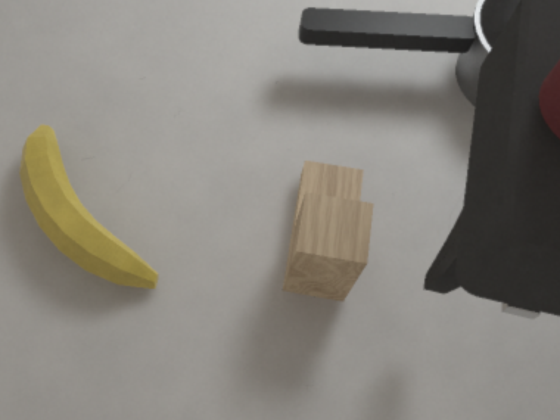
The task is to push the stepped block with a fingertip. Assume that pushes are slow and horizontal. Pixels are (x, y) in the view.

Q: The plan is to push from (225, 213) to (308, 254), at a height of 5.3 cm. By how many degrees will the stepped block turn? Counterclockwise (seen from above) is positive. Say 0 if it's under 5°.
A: 16
